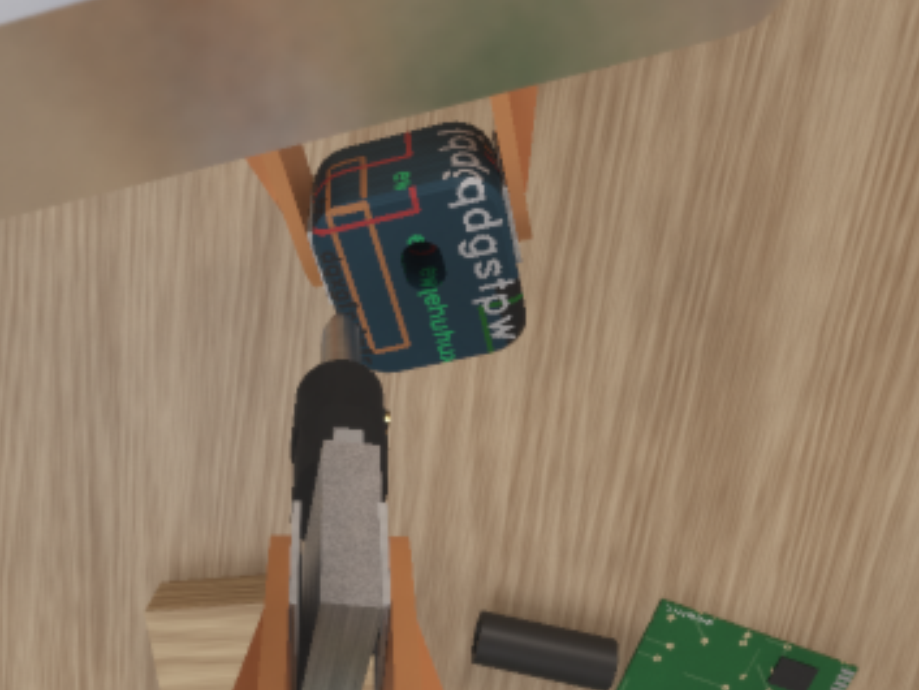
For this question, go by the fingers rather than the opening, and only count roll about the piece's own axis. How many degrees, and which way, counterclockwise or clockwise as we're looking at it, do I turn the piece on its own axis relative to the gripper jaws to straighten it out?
7 degrees counterclockwise

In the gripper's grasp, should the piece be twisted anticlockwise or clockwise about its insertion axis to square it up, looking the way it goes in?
Anticlockwise

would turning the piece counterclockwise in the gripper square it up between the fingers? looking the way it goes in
yes

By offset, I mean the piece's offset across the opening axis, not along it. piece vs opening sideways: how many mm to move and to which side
13.8 mm, right

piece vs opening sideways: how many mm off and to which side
13.8 mm, left

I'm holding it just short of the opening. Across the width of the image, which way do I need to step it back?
To the right.

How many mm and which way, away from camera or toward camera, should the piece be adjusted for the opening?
2.9 mm away from the camera.

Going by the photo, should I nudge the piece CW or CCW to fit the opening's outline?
Nudge it 24° CCW.
